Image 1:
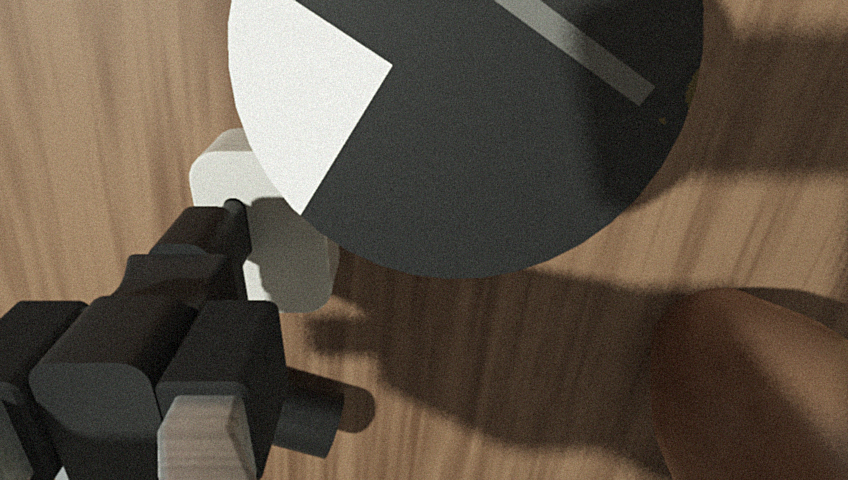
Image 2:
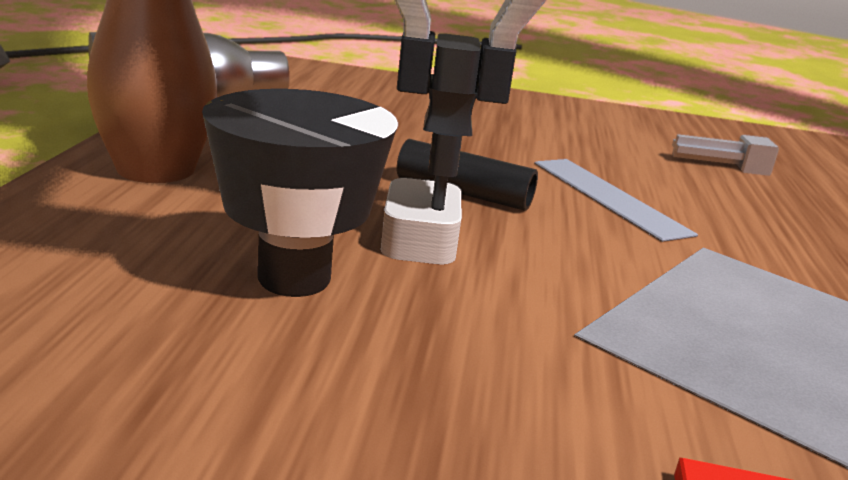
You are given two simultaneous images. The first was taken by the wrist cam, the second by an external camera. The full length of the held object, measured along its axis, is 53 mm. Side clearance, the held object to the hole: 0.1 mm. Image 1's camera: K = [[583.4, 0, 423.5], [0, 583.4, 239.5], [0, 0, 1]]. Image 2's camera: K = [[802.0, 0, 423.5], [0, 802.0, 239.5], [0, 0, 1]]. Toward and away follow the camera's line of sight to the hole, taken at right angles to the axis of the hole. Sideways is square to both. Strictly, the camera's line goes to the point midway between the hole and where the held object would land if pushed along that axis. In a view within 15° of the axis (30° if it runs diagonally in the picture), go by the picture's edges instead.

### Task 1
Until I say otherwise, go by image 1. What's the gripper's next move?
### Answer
It's lined up and straight, so push it straight in.
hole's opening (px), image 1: (237,228)
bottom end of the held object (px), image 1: (237,228)
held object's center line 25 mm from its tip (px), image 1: (193,300)
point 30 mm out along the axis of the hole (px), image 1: (182,318)
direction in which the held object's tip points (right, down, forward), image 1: [-0.01, -0.47, 0.88]
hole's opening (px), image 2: (438,203)
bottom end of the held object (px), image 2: (438,202)
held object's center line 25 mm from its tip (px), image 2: (447,130)
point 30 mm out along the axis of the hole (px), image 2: (449,116)
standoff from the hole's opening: 0.02 cm
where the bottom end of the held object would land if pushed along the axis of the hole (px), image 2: (438,203)
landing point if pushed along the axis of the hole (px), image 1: (237,228)
